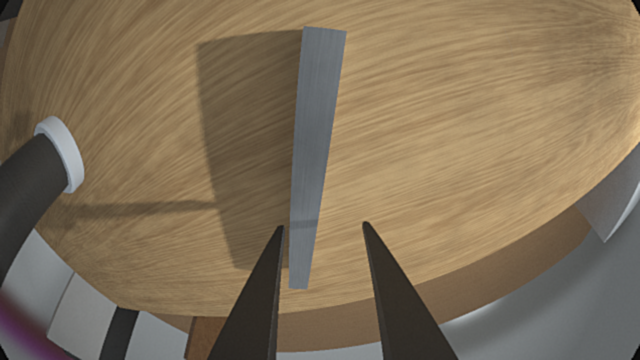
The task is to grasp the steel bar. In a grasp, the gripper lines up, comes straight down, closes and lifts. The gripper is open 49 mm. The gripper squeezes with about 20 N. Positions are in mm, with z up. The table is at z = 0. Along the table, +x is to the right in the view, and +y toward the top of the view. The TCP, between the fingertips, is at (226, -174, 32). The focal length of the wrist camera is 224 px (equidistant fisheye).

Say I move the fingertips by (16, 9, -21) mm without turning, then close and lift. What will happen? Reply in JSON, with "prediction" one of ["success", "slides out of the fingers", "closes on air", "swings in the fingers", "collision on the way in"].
{"prediction": "collision on the way in"}

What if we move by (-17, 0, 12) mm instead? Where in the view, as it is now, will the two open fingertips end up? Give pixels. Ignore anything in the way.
(255, 241) and (336, 239)
